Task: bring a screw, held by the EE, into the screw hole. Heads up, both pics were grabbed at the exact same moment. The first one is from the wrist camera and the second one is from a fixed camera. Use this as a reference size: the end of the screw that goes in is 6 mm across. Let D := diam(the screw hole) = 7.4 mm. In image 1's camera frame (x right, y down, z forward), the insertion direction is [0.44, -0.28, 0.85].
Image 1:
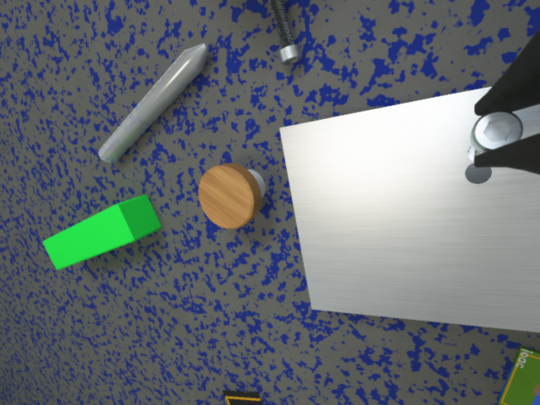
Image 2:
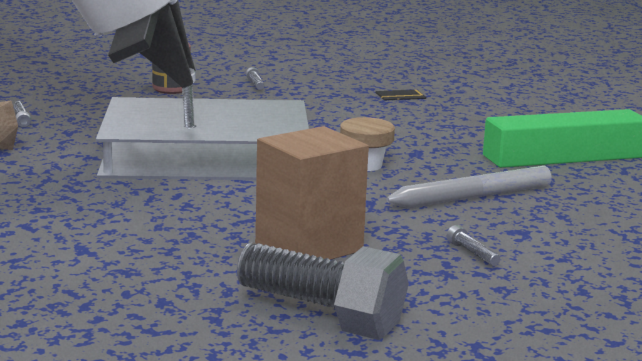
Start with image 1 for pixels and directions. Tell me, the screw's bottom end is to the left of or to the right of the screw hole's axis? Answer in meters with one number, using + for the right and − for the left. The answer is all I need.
-0.0014

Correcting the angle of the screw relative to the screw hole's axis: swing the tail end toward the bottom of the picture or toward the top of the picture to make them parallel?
down

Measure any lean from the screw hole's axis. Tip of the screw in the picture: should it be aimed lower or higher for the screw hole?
higher

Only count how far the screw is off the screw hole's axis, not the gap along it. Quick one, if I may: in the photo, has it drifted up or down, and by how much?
Up, 6.8 mm

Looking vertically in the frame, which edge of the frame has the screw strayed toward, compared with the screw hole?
The top edge

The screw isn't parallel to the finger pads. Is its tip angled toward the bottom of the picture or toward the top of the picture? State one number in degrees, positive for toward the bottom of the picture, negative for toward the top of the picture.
0
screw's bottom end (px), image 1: (478, 152)
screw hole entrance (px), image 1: (478, 172)
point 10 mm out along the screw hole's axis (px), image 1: (481, 179)
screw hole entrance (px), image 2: (190, 126)
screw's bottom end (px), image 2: (189, 125)
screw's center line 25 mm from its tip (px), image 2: (187, 87)
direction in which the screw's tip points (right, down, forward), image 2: [-0.03, 0.81, 0.58]
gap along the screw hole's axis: 0.0023 m
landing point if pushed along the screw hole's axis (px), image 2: (189, 129)
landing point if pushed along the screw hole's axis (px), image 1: (477, 151)

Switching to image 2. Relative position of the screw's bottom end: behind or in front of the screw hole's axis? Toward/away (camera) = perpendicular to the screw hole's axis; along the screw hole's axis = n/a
in front

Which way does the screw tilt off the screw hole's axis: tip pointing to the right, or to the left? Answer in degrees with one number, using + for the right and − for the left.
+2

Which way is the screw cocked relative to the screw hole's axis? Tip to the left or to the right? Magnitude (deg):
right, 2°
